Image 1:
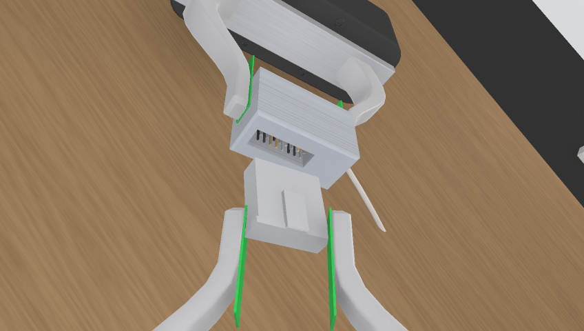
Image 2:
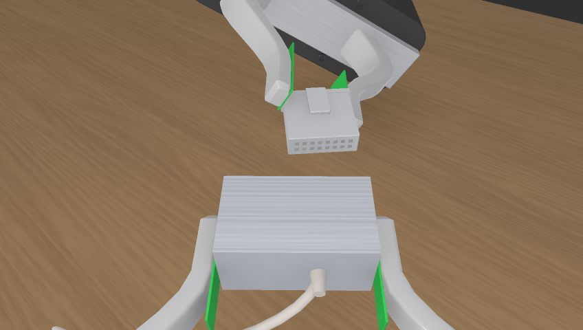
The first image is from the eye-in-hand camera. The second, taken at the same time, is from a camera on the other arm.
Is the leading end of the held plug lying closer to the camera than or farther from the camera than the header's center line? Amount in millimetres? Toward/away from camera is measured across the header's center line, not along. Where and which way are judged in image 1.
Closer, 6 mm

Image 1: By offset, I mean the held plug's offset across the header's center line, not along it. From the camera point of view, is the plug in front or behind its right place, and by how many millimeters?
In front, 6 mm

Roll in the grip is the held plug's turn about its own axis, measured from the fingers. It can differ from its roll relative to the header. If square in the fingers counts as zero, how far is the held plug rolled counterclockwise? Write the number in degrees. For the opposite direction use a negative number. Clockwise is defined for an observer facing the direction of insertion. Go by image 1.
-30

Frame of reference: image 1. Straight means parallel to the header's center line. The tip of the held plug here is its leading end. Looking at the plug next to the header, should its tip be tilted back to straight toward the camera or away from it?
Its tip should be tilted back away from the camera.

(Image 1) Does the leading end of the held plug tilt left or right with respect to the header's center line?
Left

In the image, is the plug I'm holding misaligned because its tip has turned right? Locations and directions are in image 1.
No

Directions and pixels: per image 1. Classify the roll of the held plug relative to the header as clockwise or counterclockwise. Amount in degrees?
Counterclockwise, 1 degree
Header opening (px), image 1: x=281, y=149
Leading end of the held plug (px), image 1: x=281, y=174
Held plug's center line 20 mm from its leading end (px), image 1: x=287, y=227
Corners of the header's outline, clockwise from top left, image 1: x=257, y=129, x=314, y=155, x=303, y=167, x=246, y=143
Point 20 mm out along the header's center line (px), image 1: x=281, y=193
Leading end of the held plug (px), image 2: x=323, y=145
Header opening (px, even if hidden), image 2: x=316, y=196
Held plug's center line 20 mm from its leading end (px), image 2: x=315, y=105
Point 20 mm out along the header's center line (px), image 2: x=314, y=149
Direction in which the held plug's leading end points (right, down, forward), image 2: [0.09, 0.74, -0.66]
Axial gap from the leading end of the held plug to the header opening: 17 mm
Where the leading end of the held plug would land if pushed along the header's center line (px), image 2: x=325, y=185
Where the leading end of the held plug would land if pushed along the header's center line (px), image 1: x=281, y=137
